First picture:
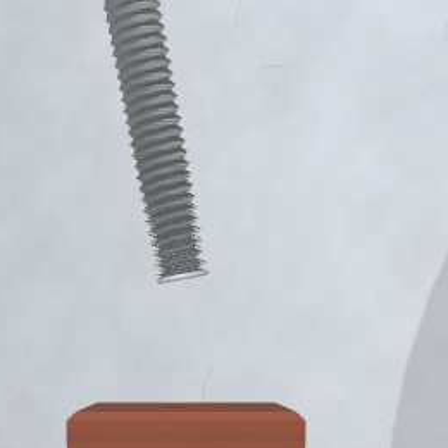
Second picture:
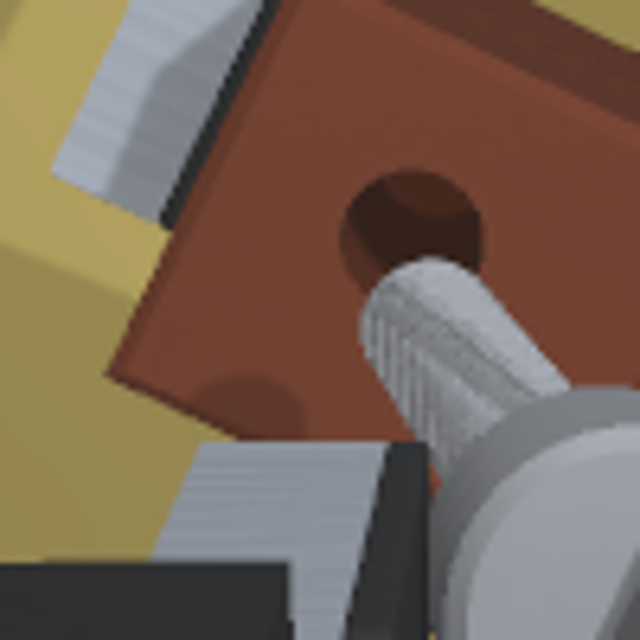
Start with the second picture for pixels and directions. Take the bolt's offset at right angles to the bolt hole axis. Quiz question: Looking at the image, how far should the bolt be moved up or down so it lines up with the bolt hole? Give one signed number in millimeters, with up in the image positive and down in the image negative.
+1.2 mm
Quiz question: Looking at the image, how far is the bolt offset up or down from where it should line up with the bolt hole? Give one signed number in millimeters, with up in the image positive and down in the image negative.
-1.2 mm
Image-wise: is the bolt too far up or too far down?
Too far down
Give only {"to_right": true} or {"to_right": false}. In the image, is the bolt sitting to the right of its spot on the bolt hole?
{"to_right": true}
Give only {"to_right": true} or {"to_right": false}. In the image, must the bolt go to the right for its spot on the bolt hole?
{"to_right": false}
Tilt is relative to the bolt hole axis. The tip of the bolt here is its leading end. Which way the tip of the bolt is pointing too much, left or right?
It points too much to the left.
